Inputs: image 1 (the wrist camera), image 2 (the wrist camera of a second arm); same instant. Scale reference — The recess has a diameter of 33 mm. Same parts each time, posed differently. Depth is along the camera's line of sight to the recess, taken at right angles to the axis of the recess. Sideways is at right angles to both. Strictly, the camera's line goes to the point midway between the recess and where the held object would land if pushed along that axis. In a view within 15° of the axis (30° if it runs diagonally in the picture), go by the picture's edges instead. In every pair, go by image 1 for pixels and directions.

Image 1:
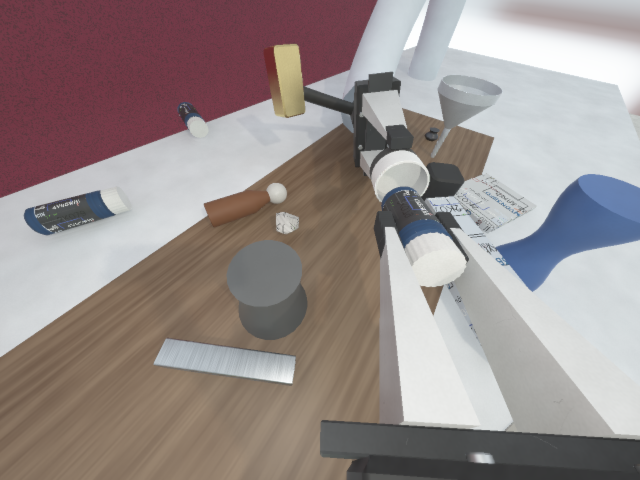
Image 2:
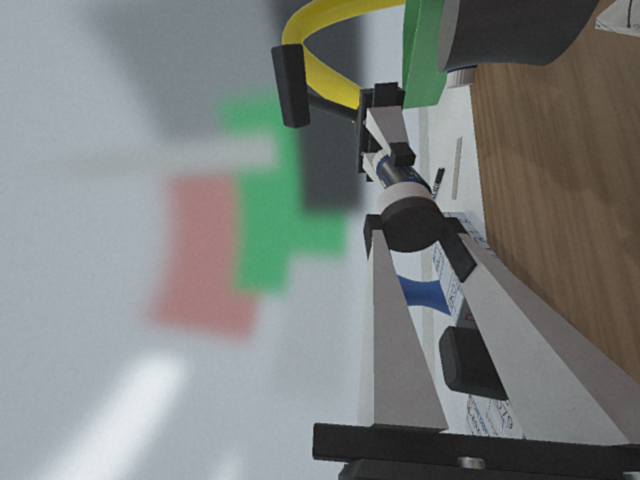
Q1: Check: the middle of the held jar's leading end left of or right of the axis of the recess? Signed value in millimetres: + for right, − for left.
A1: -5.5

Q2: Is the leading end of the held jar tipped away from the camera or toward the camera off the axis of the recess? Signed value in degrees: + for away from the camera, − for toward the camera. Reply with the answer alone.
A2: 5
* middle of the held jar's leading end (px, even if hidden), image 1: (399, 202)
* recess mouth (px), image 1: (401, 185)
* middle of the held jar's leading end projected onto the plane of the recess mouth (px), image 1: (397, 197)

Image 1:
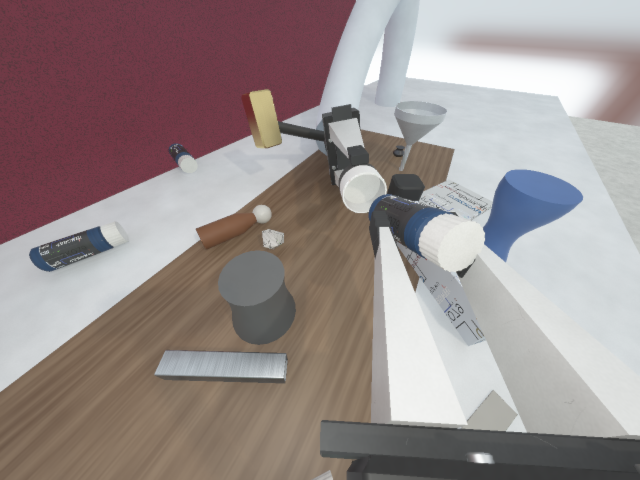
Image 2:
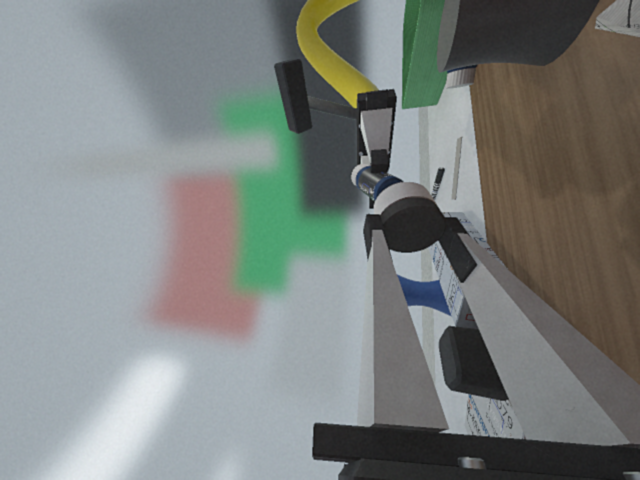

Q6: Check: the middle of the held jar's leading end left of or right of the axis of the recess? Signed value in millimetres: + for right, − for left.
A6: 6.3

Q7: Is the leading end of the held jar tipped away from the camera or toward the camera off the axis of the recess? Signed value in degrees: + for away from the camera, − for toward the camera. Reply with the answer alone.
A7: 7
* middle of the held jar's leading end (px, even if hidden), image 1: (383, 211)
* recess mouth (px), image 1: (364, 194)
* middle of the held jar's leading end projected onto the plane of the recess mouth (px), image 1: (373, 194)

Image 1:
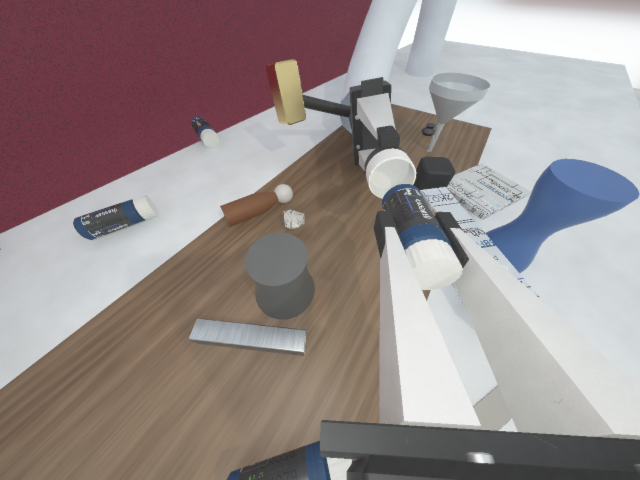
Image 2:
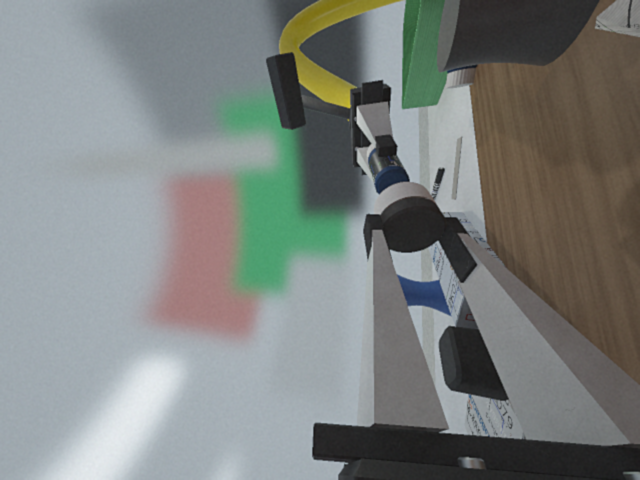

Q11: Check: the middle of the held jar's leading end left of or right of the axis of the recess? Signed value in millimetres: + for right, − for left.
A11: 0.0

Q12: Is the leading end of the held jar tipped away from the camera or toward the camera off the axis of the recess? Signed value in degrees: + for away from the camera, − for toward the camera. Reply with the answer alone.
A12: 0
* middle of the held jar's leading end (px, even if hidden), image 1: (400, 198)
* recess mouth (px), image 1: (391, 179)
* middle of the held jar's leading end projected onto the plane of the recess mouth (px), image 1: (391, 179)

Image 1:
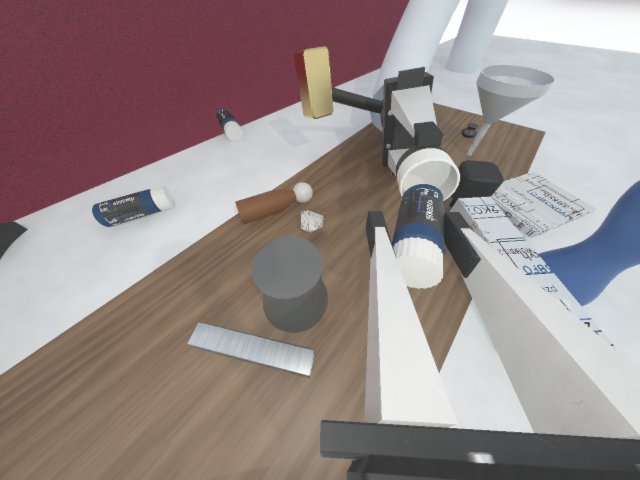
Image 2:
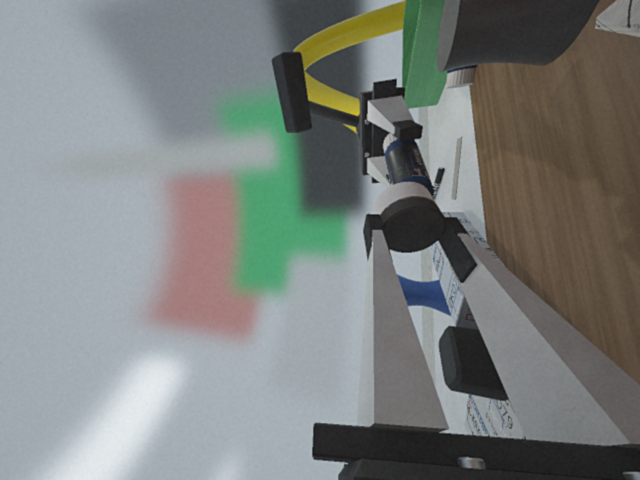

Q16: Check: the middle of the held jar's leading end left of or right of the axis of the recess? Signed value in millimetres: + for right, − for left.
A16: -6.7
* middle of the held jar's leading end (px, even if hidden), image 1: (421, 199)
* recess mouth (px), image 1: (428, 184)
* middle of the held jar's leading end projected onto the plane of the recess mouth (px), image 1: (420, 195)

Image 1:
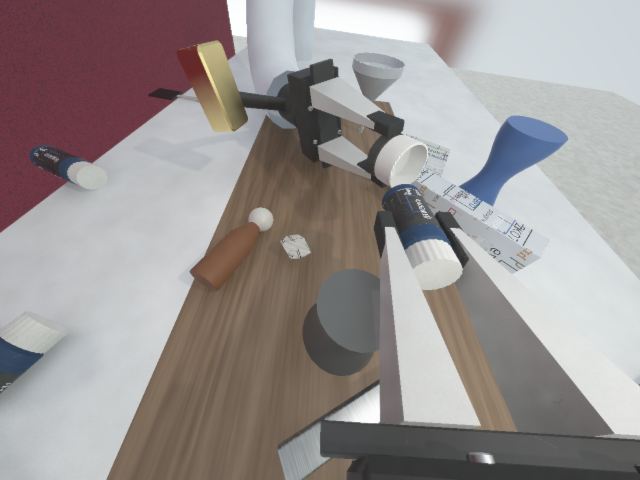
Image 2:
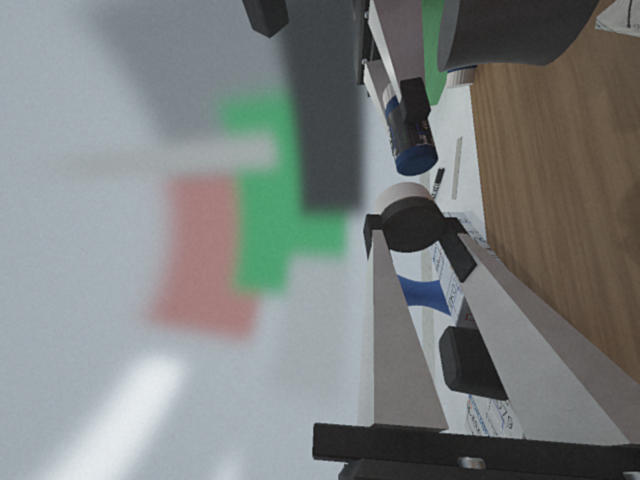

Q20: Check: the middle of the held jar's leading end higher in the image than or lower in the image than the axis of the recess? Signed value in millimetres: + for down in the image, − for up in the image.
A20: 19.8

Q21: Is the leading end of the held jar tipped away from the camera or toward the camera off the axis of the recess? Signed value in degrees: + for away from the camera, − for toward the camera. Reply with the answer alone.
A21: 28
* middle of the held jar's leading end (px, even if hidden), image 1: (400, 198)
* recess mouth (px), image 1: (409, 168)
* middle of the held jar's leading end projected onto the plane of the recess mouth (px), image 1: (385, 188)
